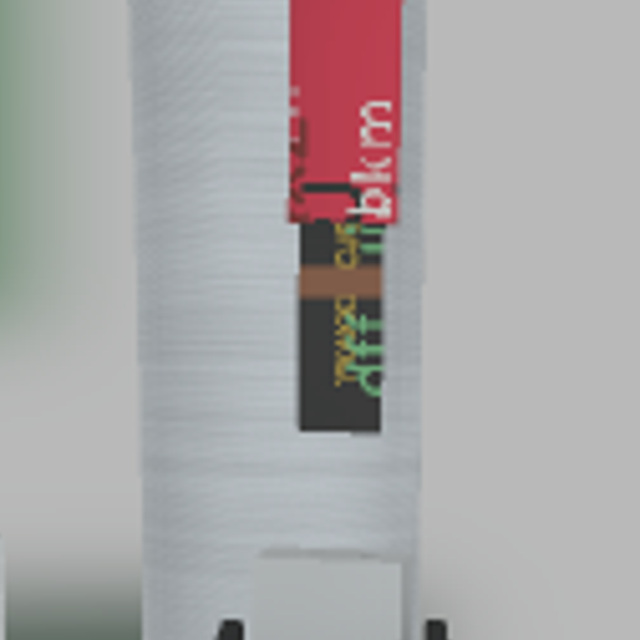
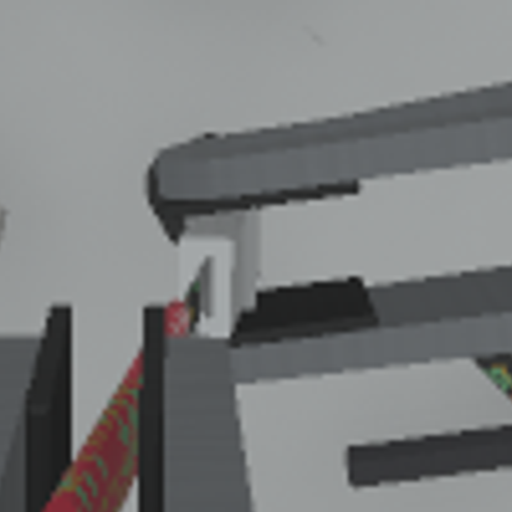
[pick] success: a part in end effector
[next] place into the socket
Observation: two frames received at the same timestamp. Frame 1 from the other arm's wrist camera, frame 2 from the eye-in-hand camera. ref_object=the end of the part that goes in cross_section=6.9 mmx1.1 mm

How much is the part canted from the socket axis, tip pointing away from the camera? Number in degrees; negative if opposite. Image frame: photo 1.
0
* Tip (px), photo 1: [340, 432]
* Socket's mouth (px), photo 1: [333, 554]
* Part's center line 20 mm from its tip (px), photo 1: [343, 178]
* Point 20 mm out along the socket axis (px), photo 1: [337, 305]
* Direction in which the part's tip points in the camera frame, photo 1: [-0.02, 0.99, 0.13]
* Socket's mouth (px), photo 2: [205, 287]
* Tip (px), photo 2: [194, 304]
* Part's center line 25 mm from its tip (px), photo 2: [163, 362]
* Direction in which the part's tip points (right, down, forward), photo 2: [0.10, -0.17, 0.98]
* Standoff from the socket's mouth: 9.9 mm
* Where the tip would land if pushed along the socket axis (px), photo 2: [203, 284]
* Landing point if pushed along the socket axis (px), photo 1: [338, 554]
